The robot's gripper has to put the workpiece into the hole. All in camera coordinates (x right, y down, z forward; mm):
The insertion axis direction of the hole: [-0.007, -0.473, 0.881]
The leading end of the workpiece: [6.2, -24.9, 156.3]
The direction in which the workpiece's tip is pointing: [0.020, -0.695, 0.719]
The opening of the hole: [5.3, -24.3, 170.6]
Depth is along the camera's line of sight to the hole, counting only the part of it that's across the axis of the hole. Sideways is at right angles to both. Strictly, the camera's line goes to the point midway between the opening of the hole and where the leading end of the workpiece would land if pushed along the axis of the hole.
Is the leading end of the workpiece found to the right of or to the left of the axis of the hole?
Right

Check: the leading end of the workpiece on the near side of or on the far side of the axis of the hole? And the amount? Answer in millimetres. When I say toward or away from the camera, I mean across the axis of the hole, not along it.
Near side, 7 mm

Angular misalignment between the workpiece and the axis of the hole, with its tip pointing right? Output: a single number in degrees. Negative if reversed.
3

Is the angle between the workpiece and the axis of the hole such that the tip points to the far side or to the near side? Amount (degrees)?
Near side, 15 degrees
